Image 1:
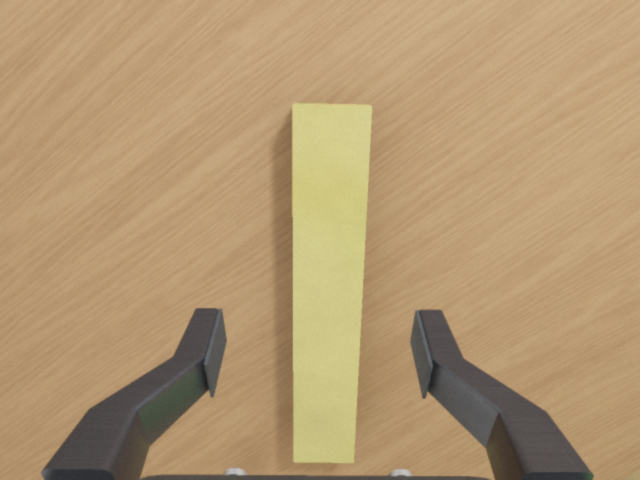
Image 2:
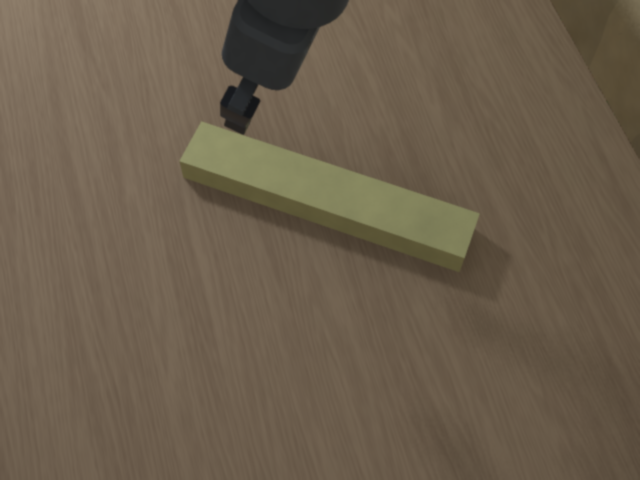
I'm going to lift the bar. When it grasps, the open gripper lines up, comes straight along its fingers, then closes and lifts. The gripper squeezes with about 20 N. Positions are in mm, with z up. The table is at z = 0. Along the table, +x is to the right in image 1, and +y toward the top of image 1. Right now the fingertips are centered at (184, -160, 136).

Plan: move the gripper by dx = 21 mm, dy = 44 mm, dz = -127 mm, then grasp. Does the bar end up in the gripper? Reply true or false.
false
